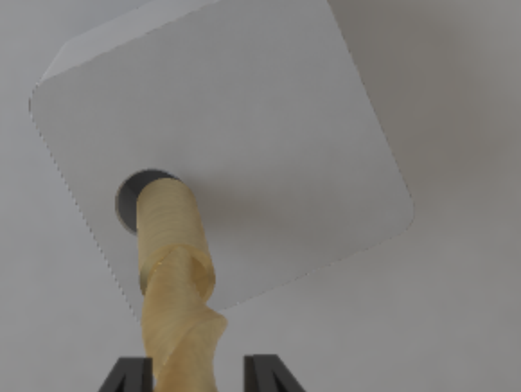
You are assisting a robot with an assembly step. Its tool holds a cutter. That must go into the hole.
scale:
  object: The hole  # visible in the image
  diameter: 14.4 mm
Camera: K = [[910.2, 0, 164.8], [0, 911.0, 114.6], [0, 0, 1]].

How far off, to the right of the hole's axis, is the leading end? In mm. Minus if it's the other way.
3

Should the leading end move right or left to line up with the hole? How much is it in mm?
3 mm left

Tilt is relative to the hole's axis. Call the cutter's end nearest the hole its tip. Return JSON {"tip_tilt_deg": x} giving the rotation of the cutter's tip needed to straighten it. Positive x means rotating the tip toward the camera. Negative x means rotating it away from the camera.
{"tip_tilt_deg": 3}

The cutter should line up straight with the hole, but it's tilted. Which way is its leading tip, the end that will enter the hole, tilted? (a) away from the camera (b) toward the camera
a

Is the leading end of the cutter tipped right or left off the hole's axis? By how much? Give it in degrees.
3 deg left

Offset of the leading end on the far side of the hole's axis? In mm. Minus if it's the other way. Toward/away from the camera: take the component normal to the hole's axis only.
-1

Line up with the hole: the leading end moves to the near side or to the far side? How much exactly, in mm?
1 mm to the far side

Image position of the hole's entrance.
[152, 204]

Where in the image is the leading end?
[166, 205]

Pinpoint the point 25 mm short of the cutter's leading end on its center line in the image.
[172, 247]

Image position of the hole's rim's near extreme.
[153, 170]

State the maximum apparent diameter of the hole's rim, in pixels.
70

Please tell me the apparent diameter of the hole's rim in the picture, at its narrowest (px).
66

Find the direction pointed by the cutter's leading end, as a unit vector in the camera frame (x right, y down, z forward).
[-0.04, -0.20, 0.98]

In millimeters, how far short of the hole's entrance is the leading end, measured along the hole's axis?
2 mm

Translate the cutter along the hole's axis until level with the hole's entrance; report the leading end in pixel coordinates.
[166, 202]
